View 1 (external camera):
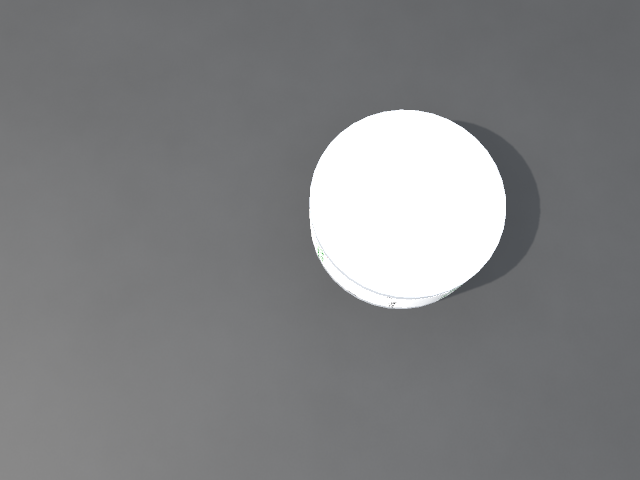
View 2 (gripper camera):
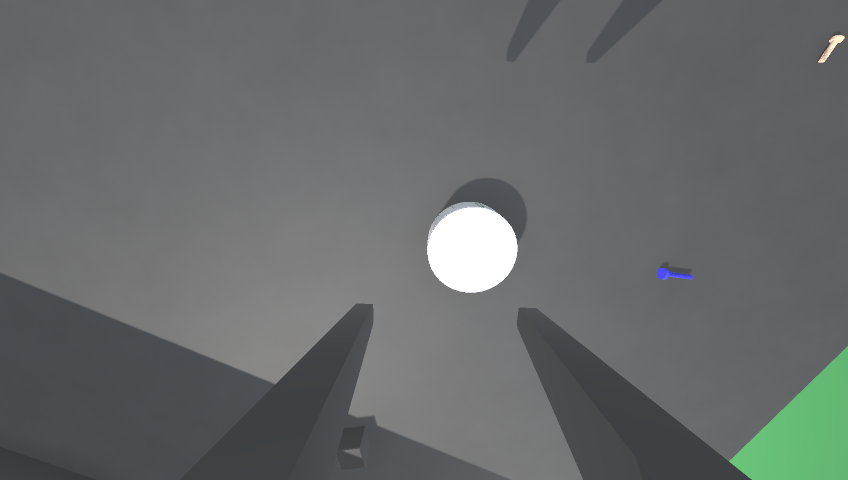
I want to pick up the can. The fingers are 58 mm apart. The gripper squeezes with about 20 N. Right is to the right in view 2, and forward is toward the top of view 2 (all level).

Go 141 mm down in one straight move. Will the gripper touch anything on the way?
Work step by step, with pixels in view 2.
Path of the gripper's tip: (445, 314) to (436, 231)
Height above the table: 198 mm to 57 mm
Nothing is in the way.
Answer: No
